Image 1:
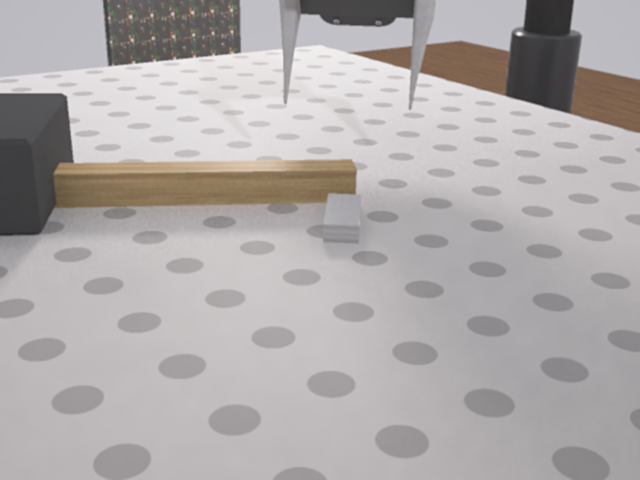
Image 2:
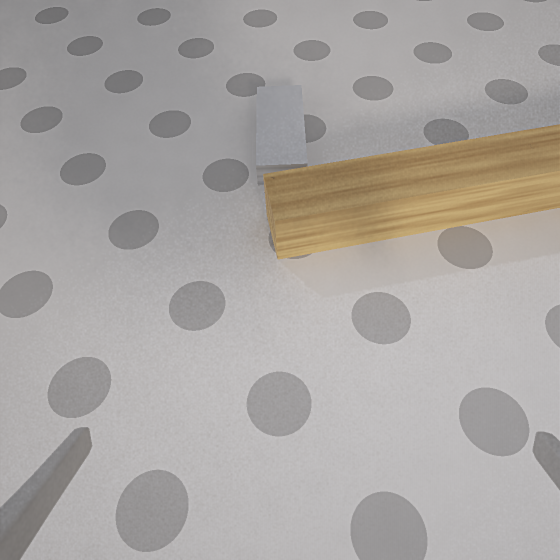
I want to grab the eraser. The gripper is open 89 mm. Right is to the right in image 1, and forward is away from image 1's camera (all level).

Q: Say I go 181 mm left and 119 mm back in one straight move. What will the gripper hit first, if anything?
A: The mallet
